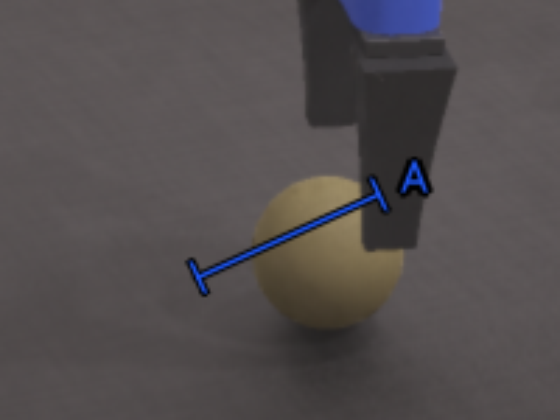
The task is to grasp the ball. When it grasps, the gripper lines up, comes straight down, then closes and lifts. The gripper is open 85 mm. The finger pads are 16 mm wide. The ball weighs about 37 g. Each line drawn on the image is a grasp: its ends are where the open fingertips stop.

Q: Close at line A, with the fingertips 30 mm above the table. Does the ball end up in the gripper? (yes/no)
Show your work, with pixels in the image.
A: Open fingertips: (198, 277) and (378, 194)
Way in: clear.
The fingers overlap it by 19 mm from their tips.
Width at the pads: 46 mm
Once gripped, the pads press on it about 15° from head-on.
Weight: about 37 g
Center of mass: (327, 252), 9 mm horizontally from the middle of where it's gripped
The pads can hold that.
Answer: yes
